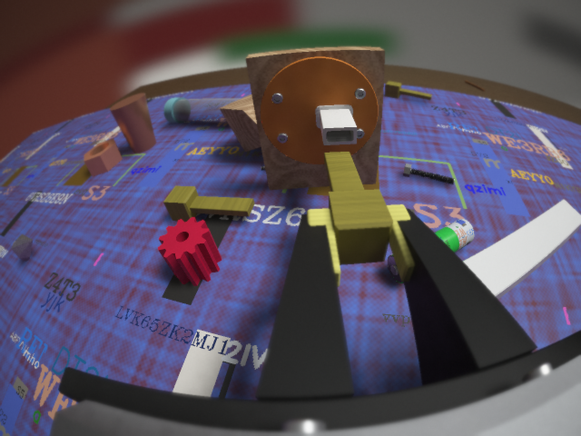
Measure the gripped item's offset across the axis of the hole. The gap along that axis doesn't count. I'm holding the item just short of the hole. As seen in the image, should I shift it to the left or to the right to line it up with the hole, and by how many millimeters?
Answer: To the right, 3.8 mm
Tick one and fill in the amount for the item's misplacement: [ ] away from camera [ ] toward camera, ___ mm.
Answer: Away from camera, 3.9 mm
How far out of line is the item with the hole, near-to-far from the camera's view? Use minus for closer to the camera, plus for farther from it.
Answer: +3.9 mm
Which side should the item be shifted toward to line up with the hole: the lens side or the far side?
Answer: the lens side
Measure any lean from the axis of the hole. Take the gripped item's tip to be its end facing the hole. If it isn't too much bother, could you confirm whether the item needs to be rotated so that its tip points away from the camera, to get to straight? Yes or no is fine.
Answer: No
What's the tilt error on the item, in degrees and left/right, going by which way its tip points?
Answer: 2° left
